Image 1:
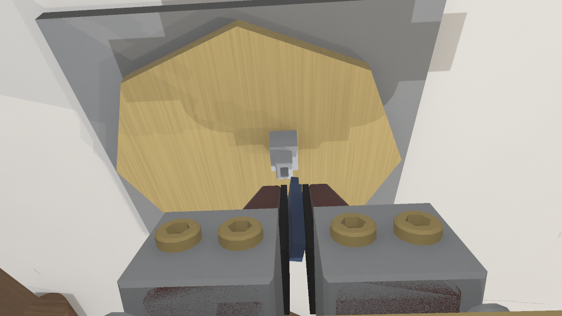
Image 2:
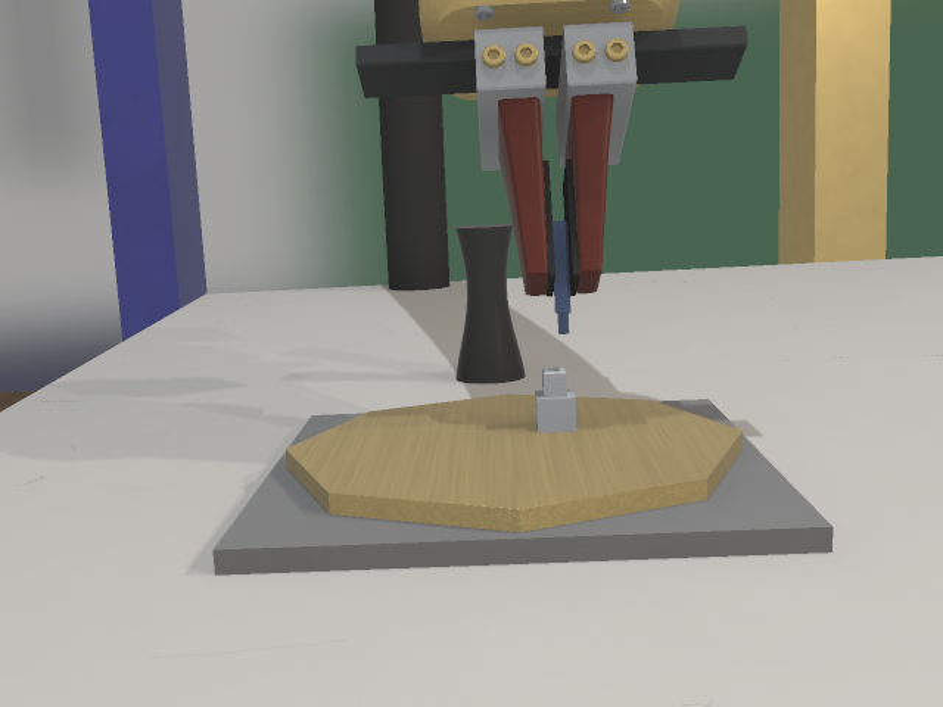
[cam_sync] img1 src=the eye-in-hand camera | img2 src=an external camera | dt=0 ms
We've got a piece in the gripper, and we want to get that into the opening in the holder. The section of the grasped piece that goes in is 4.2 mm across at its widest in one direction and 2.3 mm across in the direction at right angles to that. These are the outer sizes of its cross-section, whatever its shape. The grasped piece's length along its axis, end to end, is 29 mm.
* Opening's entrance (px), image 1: (284, 172)
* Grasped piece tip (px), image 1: (293, 181)
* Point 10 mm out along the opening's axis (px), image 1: (284, 194)
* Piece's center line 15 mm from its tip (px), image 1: (295, 214)
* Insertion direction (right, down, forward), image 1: [0.00, -0.69, 0.72]
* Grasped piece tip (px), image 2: (563, 333)
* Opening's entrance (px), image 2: (553, 369)
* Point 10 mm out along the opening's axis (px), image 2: (552, 330)
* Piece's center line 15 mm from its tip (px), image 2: (561, 275)
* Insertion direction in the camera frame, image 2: [0.05, 0.98, 0.17]
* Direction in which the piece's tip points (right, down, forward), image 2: [0.03, 1.00, 0.00]
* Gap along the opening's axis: 8 mm
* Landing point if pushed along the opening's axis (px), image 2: (564, 366)
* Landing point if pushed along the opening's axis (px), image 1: (293, 163)

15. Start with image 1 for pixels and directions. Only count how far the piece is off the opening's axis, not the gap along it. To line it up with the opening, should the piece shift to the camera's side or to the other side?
the other side

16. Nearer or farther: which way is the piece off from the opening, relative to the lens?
Nearer

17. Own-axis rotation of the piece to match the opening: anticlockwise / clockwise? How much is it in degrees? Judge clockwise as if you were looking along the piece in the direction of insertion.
Unclear from this view: probably between 5.0° anticlockwise and 33.0° anticlockwise. A closer look or another angle would help.

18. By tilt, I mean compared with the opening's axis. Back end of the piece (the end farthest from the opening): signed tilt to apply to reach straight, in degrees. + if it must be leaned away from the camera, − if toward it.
10.1°

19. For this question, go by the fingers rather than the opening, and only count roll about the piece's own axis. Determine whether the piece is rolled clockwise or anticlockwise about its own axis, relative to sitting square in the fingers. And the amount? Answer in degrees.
Unclear from this view: somewhere between 15.0° clockwise and 12.0° anticlockwise. A closer look or another angle would help.

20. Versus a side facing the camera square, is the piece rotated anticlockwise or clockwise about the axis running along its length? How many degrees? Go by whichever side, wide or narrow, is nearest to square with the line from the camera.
Hard to tell from this view: somewhere between 22.0° clockwise and 6.0° anticlockwise. A closer look or another angle would help.

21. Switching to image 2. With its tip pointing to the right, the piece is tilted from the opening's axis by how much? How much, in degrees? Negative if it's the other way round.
0.1
